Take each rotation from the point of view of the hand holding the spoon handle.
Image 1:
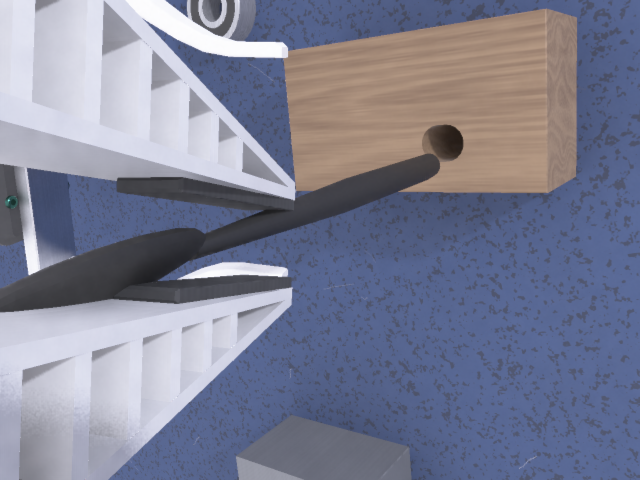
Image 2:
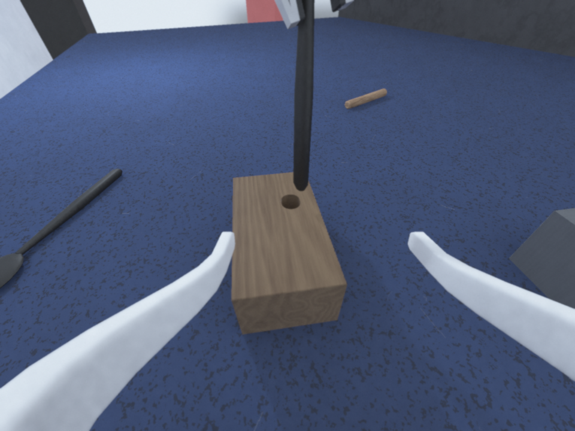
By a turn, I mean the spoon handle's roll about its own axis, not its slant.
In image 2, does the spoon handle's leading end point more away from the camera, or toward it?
away
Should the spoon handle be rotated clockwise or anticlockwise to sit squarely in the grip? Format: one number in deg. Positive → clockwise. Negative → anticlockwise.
28
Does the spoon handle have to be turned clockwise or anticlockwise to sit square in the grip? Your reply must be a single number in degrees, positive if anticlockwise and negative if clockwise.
-28
